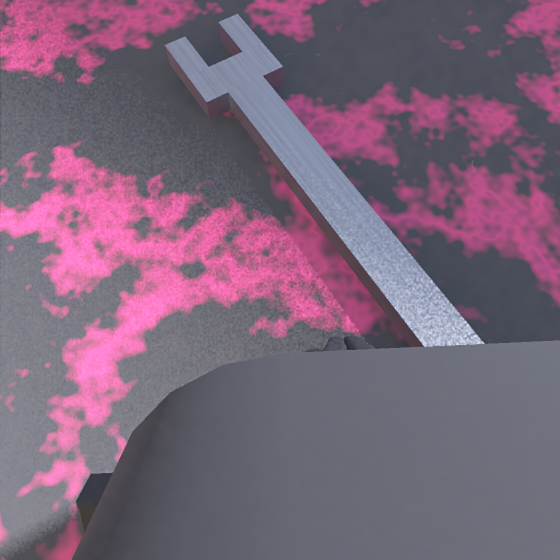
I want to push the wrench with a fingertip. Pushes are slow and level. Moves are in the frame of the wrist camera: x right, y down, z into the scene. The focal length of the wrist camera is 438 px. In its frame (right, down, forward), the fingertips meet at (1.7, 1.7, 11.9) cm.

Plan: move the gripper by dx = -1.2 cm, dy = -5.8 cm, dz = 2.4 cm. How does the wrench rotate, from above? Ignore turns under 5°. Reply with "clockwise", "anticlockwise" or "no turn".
no turn

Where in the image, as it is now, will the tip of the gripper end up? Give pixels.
(295, 154)
